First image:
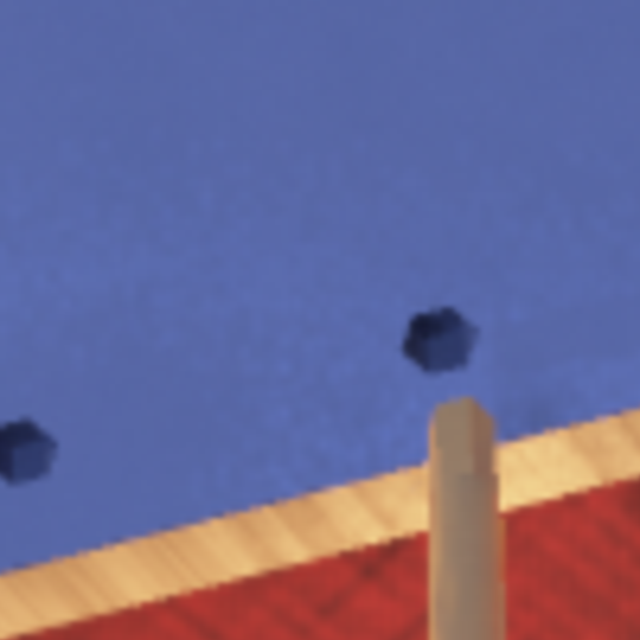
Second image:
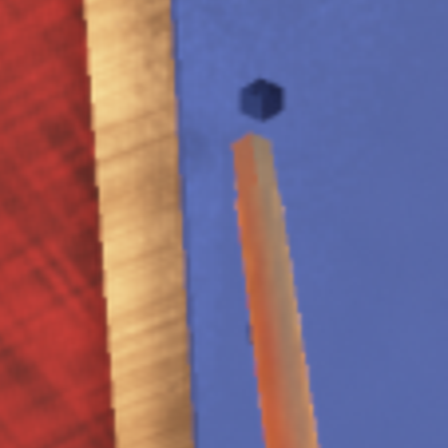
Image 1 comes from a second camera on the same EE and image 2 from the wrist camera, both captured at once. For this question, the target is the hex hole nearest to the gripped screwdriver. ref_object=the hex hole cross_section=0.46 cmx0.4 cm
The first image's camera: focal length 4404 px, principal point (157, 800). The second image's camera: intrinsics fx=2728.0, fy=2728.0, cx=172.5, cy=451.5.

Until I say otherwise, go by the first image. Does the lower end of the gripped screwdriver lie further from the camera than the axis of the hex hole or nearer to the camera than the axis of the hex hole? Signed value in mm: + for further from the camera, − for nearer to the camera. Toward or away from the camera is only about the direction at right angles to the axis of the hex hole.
1
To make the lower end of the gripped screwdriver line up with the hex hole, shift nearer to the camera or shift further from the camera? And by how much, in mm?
Nearer, 1 mm
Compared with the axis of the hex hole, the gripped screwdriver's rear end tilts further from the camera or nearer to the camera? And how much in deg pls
Nearer, 3°
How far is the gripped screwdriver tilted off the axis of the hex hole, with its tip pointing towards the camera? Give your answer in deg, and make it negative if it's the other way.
-3
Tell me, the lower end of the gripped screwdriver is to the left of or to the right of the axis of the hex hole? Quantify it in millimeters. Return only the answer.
Right, 1 mm
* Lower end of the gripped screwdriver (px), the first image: (460, 425)
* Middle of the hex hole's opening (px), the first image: (439, 341)
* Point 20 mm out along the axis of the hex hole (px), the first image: (461, 514)
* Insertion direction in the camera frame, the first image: [-0.01, -0.55, 0.84]
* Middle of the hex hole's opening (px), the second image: (261, 100)
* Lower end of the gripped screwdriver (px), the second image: (251, 150)
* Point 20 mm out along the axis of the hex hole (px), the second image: (263, 211)
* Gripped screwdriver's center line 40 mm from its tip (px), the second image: (284, 388)
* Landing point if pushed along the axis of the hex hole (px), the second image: (251, 104)
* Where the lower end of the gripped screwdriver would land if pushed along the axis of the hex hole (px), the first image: (451, 353)
